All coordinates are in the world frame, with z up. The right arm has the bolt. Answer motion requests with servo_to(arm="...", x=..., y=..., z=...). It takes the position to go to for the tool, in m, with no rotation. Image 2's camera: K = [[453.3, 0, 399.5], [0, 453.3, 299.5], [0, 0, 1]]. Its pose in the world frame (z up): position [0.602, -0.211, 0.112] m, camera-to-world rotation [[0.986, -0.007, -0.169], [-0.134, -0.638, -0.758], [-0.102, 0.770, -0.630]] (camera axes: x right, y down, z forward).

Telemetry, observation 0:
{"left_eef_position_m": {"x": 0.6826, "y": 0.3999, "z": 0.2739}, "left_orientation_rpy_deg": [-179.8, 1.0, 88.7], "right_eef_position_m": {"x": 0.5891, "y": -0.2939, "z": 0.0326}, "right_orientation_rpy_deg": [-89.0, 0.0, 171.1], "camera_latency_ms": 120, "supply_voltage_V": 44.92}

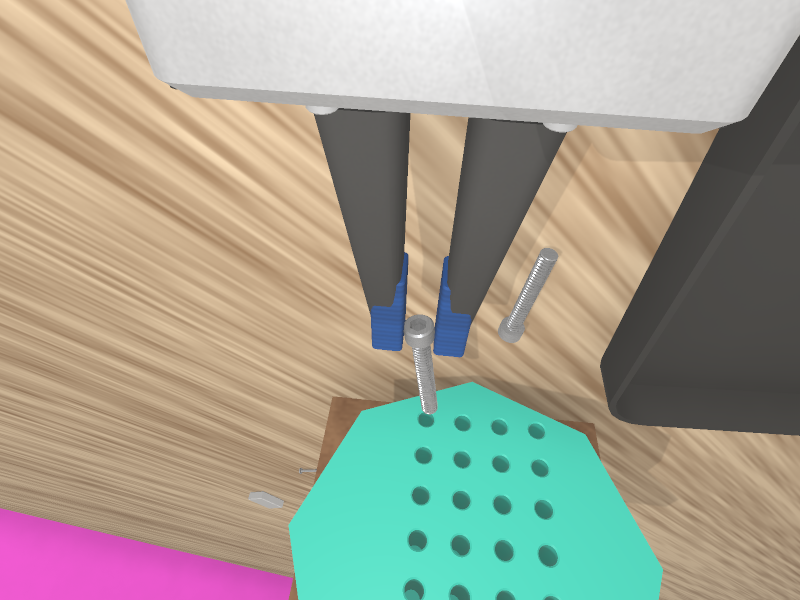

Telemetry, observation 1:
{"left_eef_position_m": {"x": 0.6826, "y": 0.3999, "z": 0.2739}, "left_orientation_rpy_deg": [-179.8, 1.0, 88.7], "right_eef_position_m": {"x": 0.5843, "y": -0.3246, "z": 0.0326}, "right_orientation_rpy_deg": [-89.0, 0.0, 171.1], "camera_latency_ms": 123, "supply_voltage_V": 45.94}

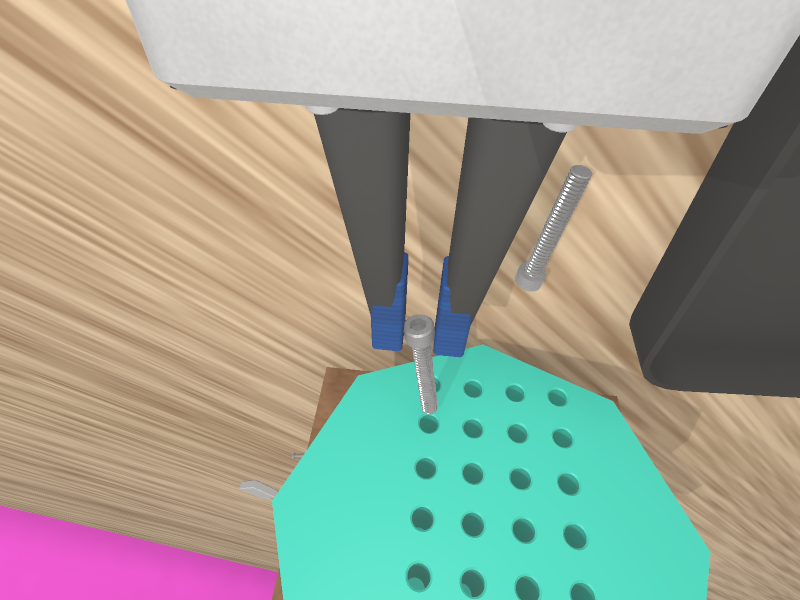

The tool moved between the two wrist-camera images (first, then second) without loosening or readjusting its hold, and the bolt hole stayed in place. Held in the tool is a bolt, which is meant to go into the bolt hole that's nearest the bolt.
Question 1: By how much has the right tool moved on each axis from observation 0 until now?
{"x": -0.0048, "y": -0.0307, "z": 0.0000}
